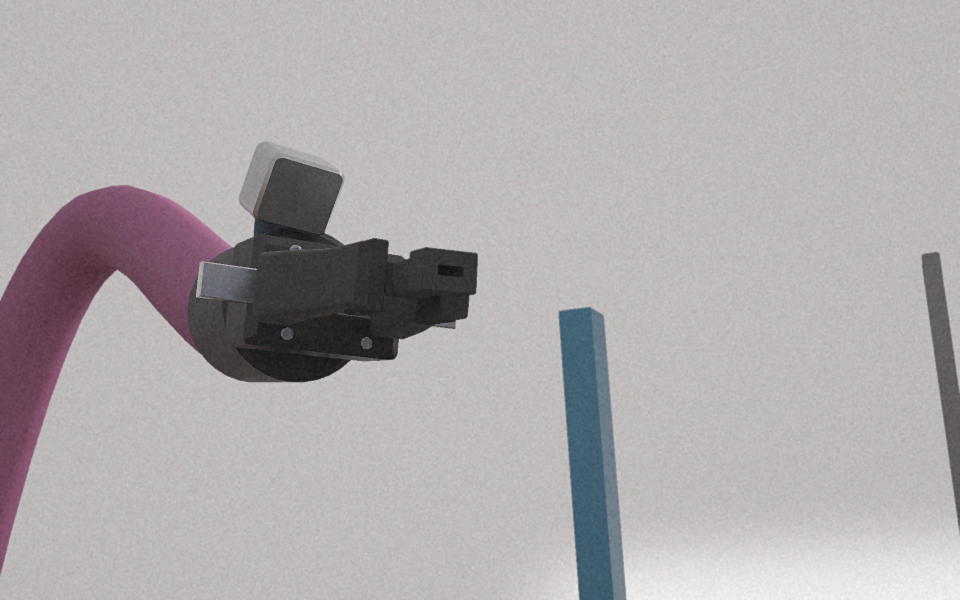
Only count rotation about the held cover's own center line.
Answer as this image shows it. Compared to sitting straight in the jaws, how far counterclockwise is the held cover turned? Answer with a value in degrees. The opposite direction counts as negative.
2
